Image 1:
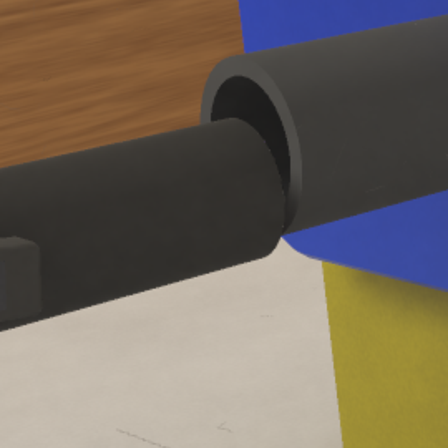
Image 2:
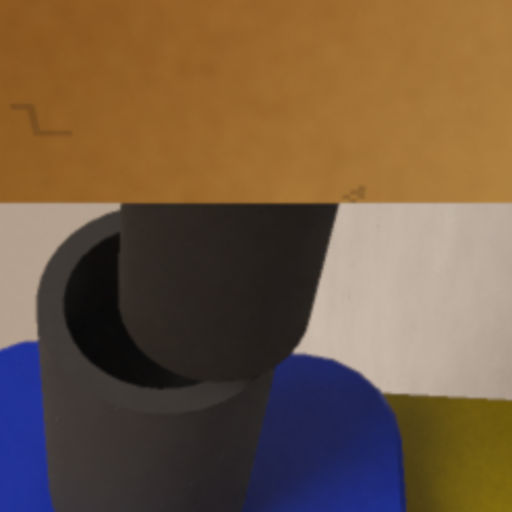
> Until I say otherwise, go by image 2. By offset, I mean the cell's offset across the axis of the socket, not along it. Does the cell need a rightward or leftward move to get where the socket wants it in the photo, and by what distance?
Leftward, 5.0 mm
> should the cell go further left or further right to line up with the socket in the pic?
further left
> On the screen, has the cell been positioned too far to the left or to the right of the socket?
It has been positioned too far to the right.
